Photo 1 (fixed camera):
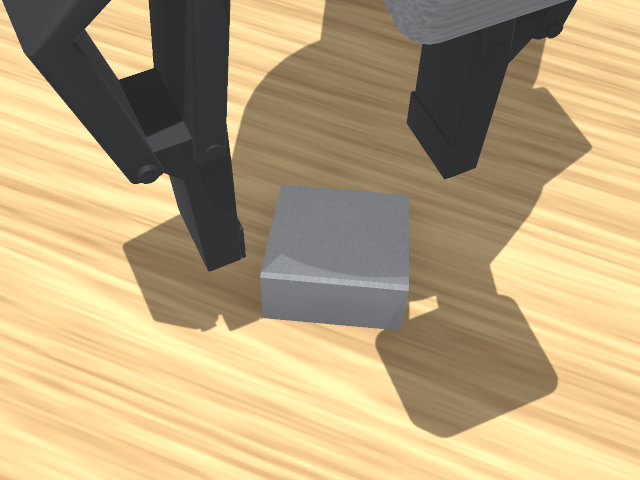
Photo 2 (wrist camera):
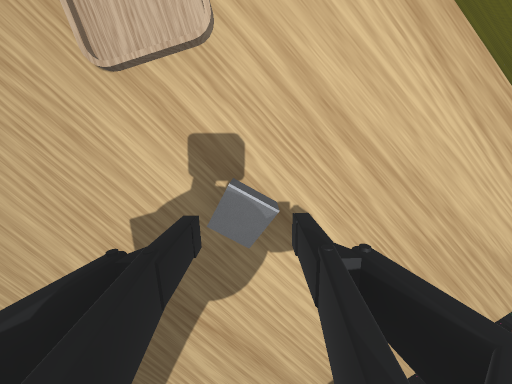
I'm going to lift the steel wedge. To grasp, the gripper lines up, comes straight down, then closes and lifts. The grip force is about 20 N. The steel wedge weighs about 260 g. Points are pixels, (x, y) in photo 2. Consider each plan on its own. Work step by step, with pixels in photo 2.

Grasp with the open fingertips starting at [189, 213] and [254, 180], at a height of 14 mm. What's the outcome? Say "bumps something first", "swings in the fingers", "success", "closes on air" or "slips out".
Way in: clear.
The fingers overlap it by 11 mm from their tips.
They meet a corner or a slope.
That's too steep for friction to hold.
Answer: slips out

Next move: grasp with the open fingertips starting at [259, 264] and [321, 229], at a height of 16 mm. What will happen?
Way in: clear.
Between the pads: nothing. They close 15 mm to the side of it.
Answer: The fingers miss it, and close on air.
